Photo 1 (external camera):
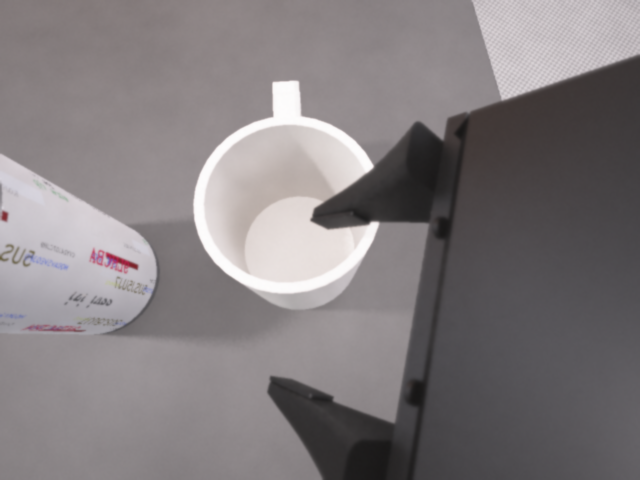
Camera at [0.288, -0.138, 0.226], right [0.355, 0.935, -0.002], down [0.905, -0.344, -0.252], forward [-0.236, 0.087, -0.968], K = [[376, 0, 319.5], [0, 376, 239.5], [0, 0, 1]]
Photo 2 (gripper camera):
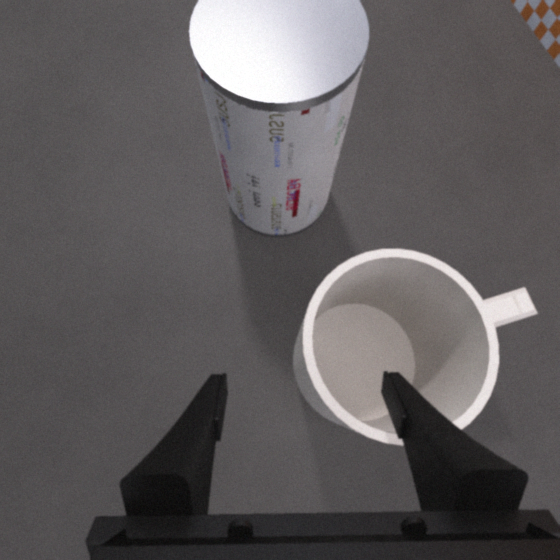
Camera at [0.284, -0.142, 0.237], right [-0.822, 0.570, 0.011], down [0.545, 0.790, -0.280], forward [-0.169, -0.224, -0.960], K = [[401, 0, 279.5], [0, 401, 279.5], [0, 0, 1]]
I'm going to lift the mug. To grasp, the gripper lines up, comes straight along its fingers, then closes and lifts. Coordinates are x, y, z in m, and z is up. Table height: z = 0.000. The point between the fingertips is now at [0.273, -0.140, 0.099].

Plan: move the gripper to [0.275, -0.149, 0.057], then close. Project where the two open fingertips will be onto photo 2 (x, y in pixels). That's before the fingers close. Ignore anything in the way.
[223, 370] and [341, 369]

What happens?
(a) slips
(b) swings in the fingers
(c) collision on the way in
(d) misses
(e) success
c
